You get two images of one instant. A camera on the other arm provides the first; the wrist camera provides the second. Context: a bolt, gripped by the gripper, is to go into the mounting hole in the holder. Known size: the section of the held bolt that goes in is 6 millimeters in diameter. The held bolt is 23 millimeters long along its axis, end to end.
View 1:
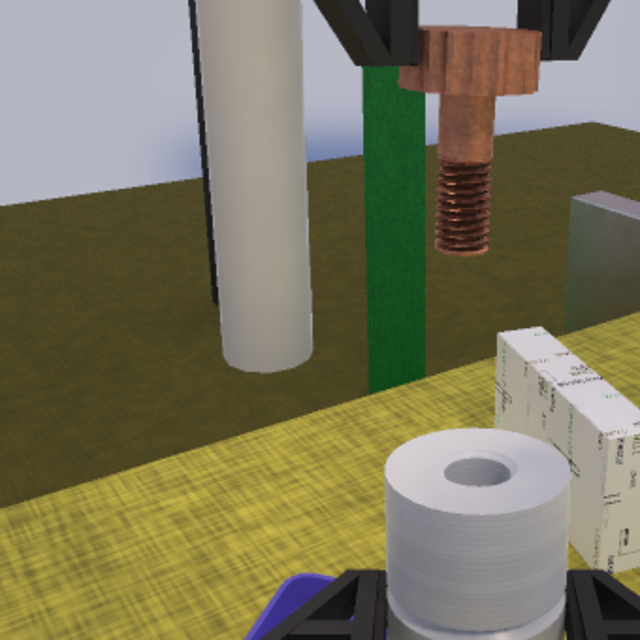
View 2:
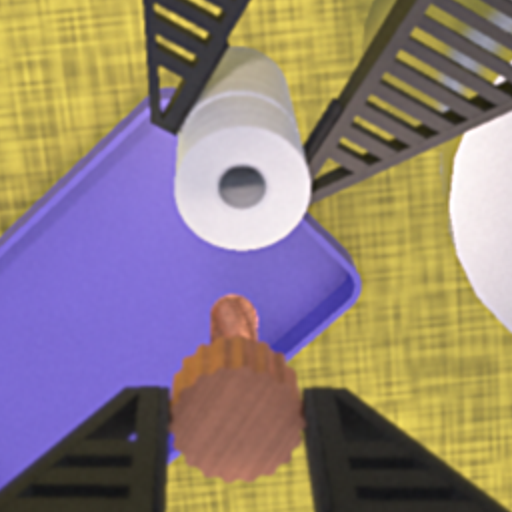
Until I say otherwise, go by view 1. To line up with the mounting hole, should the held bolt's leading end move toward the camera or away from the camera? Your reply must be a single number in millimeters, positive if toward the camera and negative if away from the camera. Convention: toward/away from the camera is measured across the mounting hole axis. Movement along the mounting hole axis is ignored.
+7

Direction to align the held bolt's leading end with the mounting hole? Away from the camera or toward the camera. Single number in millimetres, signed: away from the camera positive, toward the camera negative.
-7

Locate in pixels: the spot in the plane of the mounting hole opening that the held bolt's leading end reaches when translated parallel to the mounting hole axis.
(459, 439)

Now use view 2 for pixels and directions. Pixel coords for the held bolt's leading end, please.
(233, 313)

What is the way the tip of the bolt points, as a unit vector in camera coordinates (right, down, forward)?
[0.03, -0.28, 0.96]

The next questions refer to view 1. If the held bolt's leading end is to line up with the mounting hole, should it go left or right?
right

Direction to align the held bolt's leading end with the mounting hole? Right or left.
right

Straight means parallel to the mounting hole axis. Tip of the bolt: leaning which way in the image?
Left

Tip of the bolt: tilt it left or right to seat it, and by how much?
Right by 2.0°

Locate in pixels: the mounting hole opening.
(477, 467)

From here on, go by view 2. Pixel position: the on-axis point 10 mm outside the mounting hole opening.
(244, 221)

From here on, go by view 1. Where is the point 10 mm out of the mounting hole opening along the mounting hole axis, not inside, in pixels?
(478, 380)

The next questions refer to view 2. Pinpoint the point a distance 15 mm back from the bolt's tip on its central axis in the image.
(235, 381)

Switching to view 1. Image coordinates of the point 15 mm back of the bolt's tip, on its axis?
(467, 109)

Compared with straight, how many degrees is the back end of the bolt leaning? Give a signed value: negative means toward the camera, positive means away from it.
-1.9°

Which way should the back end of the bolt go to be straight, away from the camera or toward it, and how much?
Away from the camera, 1.9 degrees.

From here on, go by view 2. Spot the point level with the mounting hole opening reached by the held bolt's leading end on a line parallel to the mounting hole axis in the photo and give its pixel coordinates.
(229, 230)

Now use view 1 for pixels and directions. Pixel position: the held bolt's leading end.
(461, 249)

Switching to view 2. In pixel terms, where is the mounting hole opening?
(242, 189)
